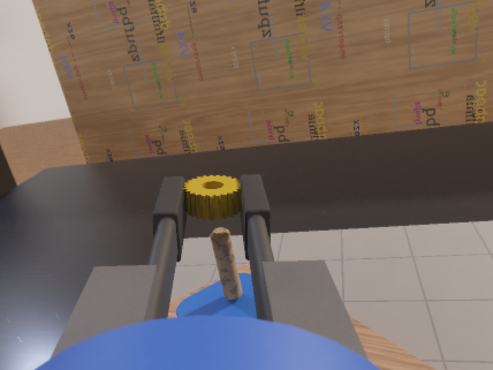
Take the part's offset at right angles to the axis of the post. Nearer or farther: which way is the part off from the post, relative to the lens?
Nearer

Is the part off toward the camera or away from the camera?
toward the camera

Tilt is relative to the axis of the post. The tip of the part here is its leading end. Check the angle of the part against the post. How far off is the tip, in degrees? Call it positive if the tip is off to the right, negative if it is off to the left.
-10°

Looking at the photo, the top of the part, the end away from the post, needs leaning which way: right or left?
left

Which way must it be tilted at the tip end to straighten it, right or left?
right
